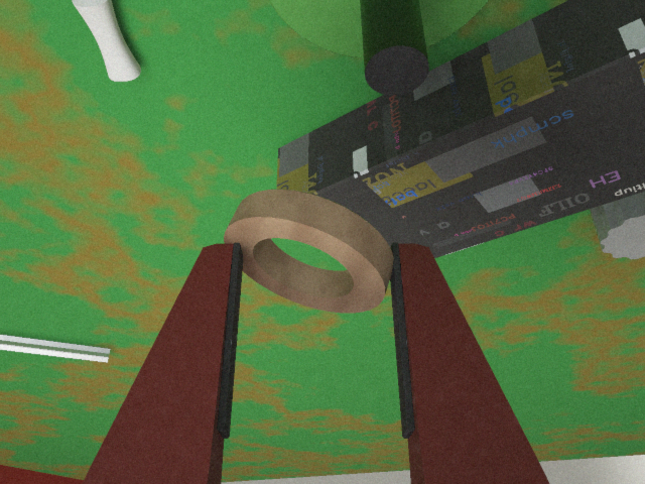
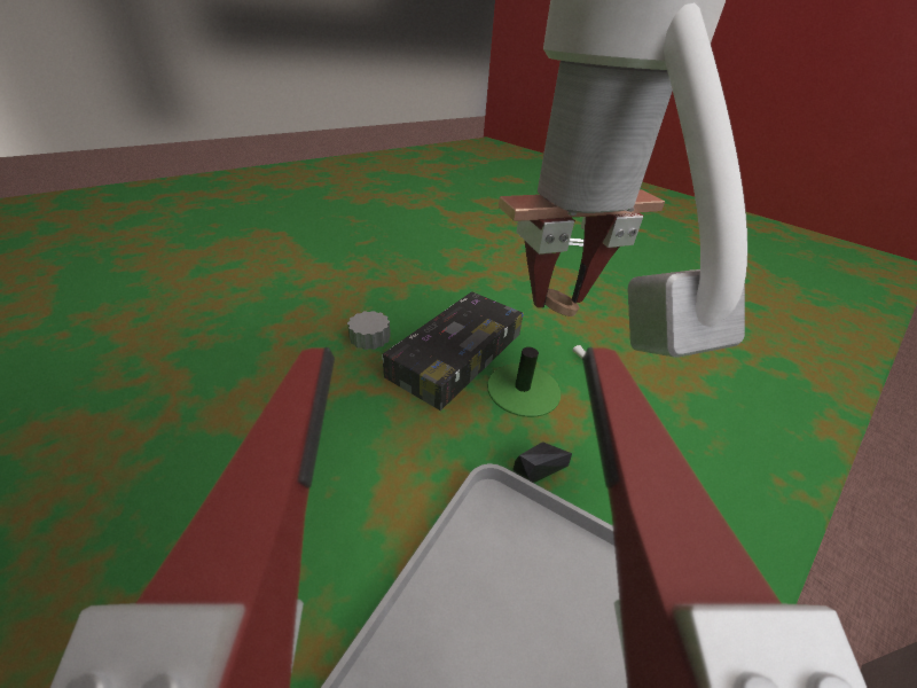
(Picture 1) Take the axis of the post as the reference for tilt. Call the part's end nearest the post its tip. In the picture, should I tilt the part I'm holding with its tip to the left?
Yes
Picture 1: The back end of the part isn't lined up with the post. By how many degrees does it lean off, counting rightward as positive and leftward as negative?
-19°
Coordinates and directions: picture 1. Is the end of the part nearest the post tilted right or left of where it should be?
right
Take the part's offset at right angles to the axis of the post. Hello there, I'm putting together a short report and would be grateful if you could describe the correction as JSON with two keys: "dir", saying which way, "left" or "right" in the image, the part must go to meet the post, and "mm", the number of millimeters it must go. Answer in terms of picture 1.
{"dir": "right", "mm": 14.8}
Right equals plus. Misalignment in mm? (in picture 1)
-14.8 mm
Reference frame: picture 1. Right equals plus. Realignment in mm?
14.8 mm
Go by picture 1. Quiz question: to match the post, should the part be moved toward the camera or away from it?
Toward it
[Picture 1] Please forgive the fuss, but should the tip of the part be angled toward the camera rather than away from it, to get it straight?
Yes
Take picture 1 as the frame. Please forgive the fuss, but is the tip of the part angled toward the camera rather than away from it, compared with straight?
No
